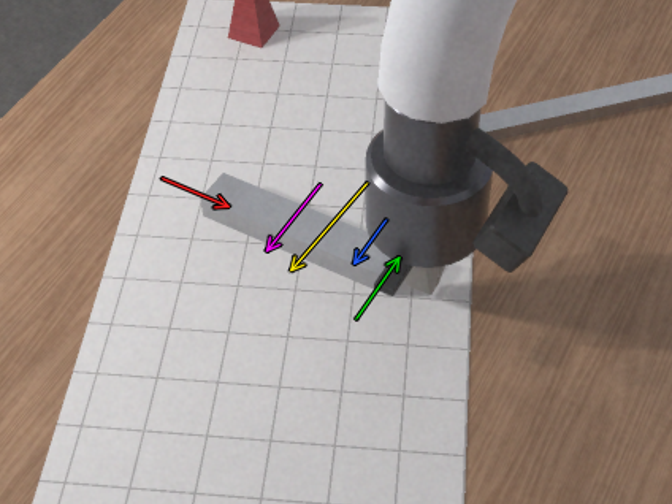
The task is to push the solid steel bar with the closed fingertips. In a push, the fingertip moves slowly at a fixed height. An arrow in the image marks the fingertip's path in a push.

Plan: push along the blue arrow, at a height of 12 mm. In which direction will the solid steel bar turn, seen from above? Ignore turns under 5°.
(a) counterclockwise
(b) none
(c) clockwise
c
